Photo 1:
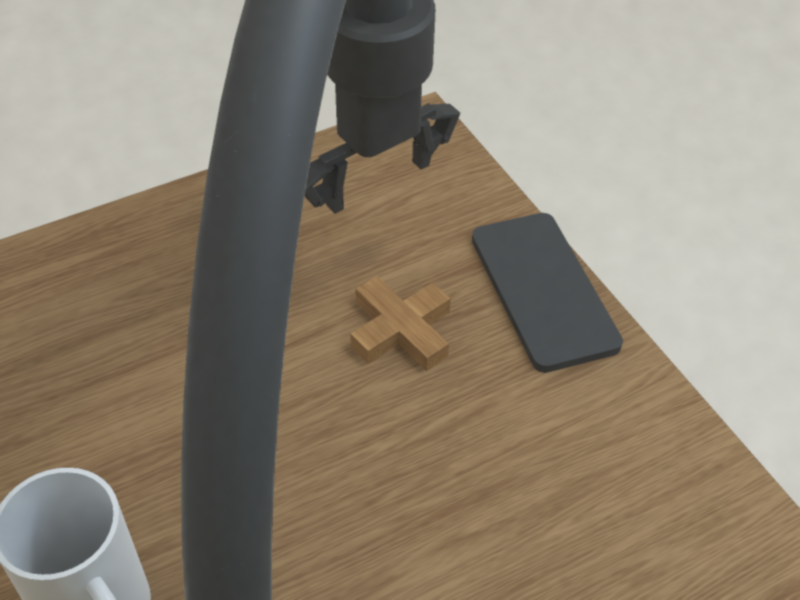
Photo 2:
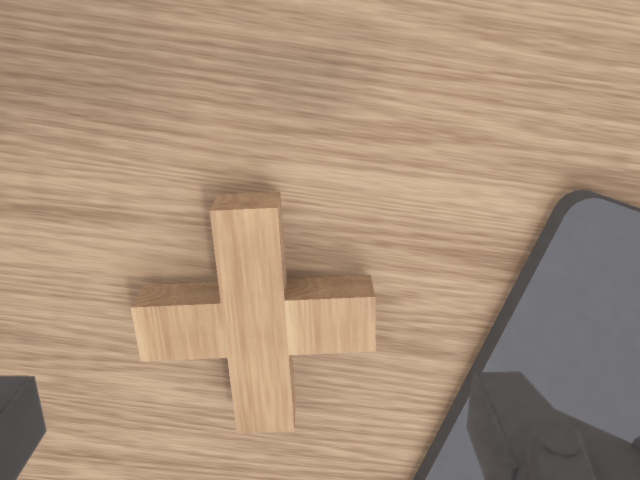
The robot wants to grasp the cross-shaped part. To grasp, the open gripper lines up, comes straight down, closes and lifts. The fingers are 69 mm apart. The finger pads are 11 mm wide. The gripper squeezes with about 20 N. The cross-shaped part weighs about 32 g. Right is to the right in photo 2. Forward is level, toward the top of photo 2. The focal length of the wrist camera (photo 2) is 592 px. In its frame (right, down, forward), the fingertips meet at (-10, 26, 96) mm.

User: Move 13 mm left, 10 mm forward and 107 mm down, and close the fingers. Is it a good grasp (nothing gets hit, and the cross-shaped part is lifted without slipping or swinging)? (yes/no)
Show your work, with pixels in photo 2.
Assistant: Open fingertips: (136, 168) and (350, 167)
Their height above the table: 7 mm
Way in: clear.
Between the pads: nothing. They close 5 mm to the side of it.
Answer: no
